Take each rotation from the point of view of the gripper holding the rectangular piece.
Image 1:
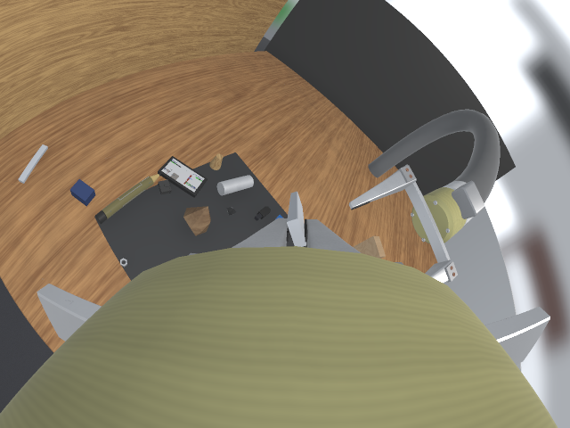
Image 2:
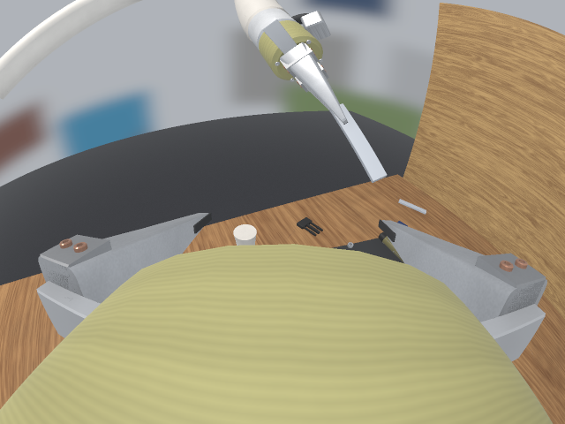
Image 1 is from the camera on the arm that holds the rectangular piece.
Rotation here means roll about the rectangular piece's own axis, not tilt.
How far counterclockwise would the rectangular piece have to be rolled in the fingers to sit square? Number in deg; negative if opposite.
-20
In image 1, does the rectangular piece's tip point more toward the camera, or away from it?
away
